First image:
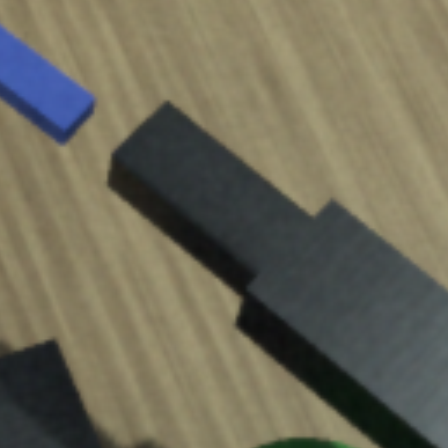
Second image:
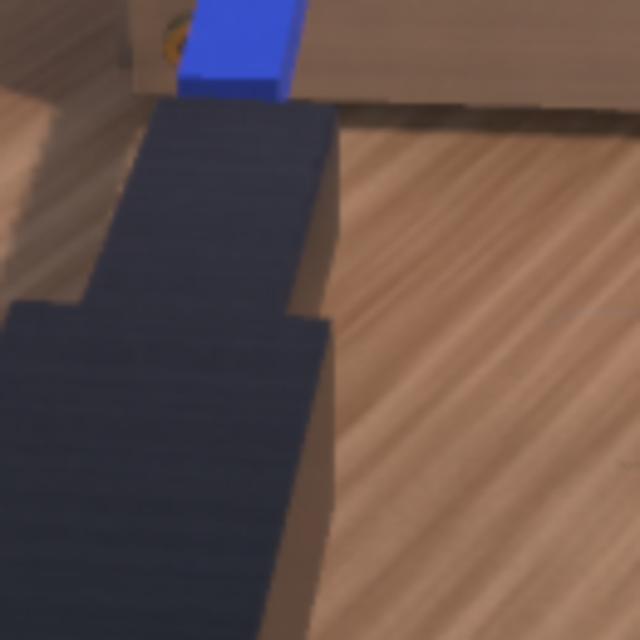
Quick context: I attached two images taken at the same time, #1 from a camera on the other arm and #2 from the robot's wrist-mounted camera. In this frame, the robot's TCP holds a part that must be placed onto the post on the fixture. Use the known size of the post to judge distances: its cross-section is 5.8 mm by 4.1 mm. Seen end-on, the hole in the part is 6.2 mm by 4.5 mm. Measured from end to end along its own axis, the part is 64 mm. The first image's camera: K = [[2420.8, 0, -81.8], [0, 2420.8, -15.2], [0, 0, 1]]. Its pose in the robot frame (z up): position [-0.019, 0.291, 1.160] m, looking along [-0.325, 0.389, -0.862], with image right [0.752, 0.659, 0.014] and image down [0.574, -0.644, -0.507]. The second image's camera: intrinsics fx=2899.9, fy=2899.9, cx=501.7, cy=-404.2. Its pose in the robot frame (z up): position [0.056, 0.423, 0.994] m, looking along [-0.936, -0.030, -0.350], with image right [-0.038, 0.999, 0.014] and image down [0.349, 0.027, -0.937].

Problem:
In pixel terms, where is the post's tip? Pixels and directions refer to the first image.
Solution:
[79, 122]

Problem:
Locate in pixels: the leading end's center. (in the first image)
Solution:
[135, 142]

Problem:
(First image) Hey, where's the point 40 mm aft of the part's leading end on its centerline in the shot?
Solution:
[409, 366]

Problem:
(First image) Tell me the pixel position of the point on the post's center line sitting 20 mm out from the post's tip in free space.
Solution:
[214, 226]

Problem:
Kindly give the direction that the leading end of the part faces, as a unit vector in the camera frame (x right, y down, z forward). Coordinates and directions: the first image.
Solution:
[-0.72, -0.59, 0.35]

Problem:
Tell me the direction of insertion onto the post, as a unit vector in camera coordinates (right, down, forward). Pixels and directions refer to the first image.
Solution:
[-0.75, -0.57, 0.33]

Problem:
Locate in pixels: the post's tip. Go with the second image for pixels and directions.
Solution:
[227, 109]

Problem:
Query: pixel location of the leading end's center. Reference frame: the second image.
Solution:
[249, 163]

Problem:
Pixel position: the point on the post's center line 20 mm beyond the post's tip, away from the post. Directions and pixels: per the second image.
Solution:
[177, 313]

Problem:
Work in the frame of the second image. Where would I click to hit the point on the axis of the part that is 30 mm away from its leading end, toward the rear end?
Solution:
[141, 512]

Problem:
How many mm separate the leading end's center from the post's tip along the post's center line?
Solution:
7 mm

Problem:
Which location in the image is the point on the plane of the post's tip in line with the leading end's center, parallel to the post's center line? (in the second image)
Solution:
[263, 100]

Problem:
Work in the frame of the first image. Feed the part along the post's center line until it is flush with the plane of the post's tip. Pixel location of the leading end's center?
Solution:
[90, 108]

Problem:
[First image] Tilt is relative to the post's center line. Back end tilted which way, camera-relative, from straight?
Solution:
Toward the camera.

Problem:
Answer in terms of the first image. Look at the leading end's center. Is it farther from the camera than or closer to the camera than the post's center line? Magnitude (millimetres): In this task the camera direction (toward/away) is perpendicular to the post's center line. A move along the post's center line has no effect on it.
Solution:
0 mm

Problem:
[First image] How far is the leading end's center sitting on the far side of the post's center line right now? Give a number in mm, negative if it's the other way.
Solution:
0
